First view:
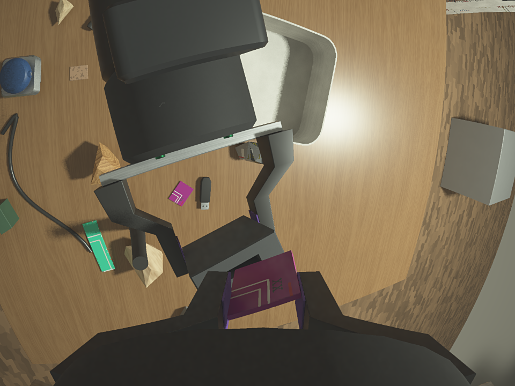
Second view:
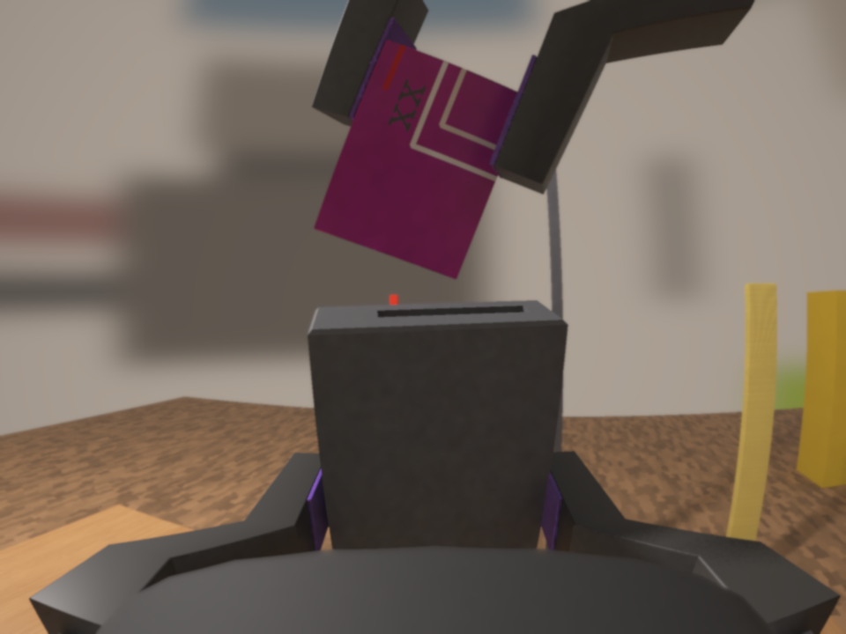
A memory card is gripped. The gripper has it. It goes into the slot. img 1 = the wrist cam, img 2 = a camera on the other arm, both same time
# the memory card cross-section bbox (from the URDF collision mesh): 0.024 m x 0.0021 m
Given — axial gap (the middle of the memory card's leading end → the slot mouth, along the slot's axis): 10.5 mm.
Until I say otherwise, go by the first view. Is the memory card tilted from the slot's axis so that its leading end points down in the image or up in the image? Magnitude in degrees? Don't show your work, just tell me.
up, 9°
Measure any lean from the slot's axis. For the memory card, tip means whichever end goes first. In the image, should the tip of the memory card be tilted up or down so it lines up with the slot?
down
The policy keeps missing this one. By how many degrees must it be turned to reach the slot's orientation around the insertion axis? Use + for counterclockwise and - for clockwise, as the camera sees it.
2°
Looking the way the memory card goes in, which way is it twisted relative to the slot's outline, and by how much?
Clockwise, 2°
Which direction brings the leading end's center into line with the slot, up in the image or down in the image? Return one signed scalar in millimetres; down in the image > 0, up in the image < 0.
6.8
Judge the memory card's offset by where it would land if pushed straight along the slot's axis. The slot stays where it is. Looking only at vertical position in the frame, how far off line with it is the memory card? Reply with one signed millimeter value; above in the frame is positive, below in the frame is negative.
+6.8 mm
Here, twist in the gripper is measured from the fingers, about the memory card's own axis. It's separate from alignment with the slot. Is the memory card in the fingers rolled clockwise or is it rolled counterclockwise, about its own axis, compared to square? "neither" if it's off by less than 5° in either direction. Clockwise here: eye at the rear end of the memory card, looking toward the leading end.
counterclockwise
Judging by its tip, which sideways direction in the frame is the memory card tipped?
Right
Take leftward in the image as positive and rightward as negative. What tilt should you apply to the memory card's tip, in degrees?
19°
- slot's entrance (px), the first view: (234, 272)
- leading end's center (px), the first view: (263, 262)
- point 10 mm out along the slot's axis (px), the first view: (240, 280)
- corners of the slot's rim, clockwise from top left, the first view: (205, 282), (258, 253), (262, 261), (210, 290)
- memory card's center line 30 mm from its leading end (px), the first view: (263, 304)
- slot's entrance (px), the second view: (454, 311)
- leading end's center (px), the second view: (385, 253)
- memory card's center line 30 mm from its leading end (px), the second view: (453, 78)
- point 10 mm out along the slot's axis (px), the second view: (455, 253)
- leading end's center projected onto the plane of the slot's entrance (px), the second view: (386, 317)
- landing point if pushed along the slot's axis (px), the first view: (255, 255)
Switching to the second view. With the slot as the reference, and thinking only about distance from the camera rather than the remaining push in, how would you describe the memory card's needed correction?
Further from the camera
